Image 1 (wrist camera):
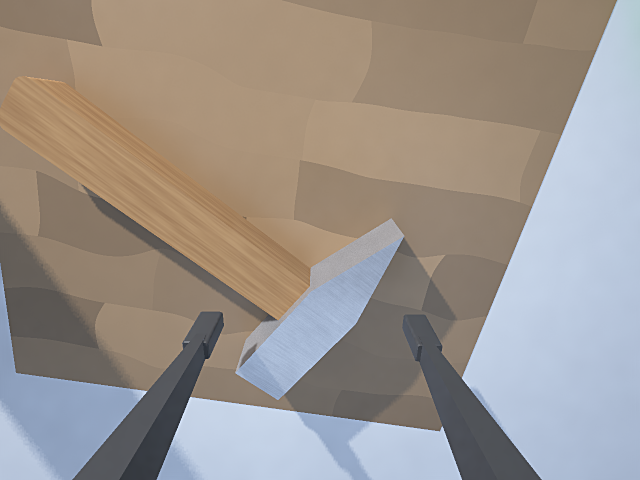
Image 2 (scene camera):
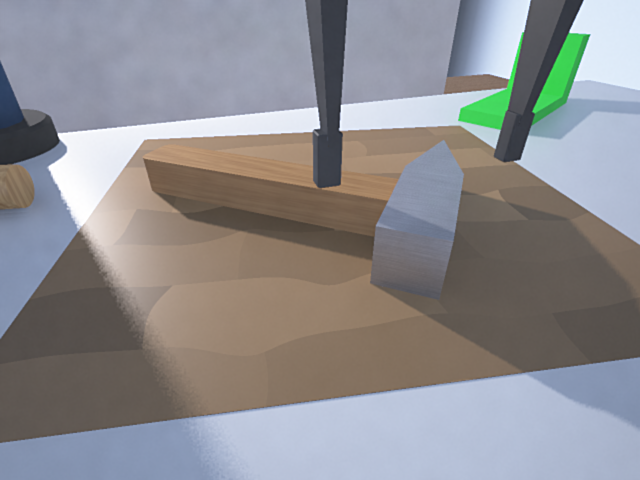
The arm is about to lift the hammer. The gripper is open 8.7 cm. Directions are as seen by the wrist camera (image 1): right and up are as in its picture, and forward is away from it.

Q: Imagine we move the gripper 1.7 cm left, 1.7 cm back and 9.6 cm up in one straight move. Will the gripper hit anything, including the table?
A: Yes.
